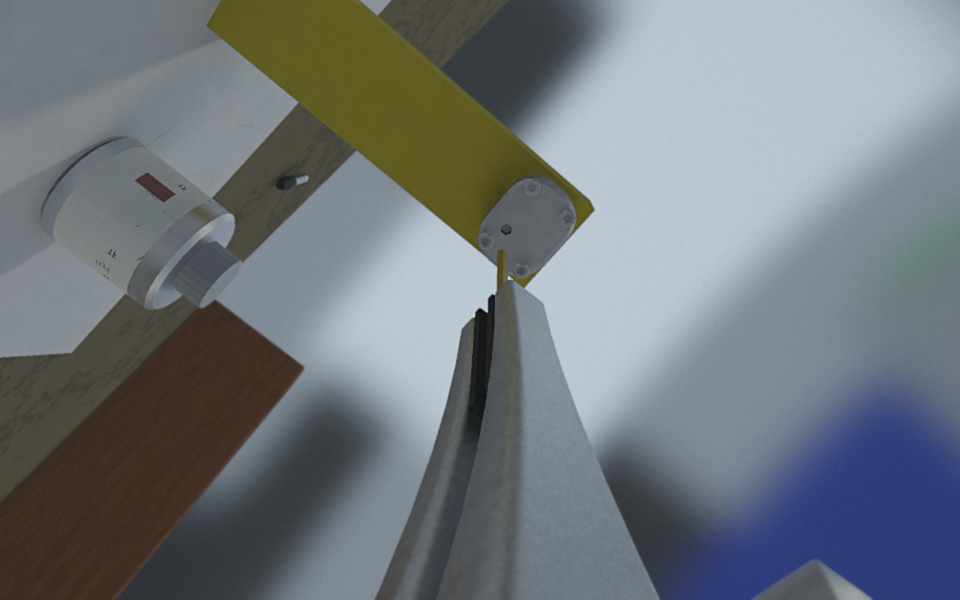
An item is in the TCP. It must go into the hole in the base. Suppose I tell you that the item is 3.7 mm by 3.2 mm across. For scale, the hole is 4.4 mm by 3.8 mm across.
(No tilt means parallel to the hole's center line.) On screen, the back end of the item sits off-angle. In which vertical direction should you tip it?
Up
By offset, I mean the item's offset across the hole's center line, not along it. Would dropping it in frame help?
No
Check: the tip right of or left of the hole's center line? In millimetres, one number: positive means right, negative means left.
-0.2
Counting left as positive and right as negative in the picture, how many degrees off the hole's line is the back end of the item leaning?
-4°
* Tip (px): [502, 253]
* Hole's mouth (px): [506, 229]
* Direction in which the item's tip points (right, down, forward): [0.02, -0.45, 0.89]
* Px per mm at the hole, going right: 2.7
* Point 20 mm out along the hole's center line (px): [503, 241]
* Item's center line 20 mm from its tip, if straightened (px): [498, 269]
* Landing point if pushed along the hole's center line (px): [505, 238]
